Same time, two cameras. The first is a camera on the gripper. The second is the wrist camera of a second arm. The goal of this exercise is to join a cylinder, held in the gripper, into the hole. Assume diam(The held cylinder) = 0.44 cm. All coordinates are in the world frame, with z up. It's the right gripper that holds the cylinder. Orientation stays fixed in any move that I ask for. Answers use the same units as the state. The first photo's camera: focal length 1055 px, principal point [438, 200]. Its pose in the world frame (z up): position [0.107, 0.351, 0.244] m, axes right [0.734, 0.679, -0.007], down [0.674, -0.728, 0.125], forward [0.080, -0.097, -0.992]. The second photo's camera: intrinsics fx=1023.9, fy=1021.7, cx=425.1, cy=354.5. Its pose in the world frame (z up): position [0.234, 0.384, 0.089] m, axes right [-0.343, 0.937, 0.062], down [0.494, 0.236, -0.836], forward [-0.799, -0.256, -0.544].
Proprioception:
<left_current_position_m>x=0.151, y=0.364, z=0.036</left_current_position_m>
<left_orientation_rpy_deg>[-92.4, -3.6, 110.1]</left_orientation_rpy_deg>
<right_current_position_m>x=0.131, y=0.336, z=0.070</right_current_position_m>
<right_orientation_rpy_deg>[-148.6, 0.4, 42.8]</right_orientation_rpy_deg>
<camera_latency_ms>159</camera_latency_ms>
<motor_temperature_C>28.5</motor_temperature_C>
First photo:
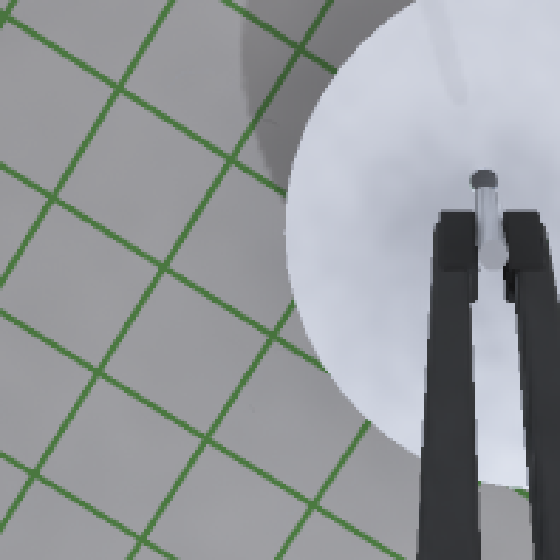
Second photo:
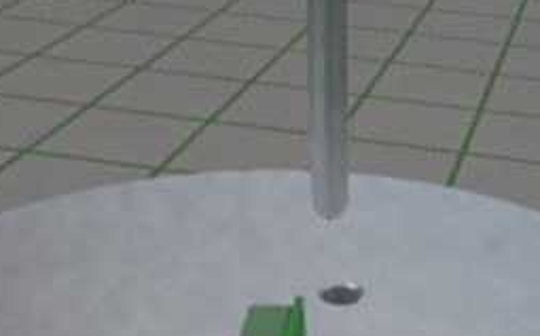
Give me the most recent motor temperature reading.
28.5 C

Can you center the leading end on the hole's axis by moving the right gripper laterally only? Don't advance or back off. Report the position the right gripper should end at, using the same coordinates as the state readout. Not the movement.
x=0.130, y=0.337, z=0.070
